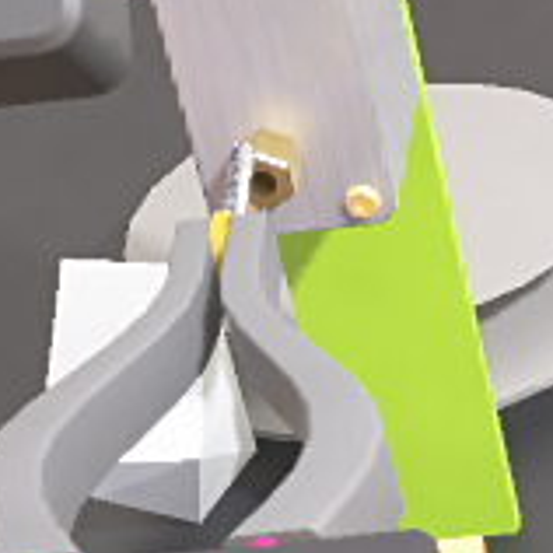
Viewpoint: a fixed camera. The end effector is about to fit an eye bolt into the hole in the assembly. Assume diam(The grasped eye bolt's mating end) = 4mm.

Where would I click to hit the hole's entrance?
(262, 183)

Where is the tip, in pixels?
(242, 153)

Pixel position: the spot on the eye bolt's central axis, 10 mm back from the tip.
(237, 187)

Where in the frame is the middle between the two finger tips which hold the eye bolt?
(231, 240)

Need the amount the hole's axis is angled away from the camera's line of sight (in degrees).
31

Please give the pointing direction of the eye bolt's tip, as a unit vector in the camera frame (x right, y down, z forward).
[-0.07, -0.68, 0.73]

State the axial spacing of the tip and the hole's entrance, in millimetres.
9.0

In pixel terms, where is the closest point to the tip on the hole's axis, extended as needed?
(255, 209)

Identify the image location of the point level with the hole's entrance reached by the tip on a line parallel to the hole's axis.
(249, 127)

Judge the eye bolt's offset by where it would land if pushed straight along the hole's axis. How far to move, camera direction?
9.9 mm away from the camera.

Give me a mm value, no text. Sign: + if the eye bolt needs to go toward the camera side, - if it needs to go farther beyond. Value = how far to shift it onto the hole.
-9.9

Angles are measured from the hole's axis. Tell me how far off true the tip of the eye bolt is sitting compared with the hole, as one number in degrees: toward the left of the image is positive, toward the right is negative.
3°

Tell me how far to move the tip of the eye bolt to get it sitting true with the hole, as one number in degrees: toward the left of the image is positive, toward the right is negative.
-3°

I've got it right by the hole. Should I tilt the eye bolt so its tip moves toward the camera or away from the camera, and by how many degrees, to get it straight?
Tip away from the camera, 4°

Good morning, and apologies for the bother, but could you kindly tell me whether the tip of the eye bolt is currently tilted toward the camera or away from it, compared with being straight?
Toward
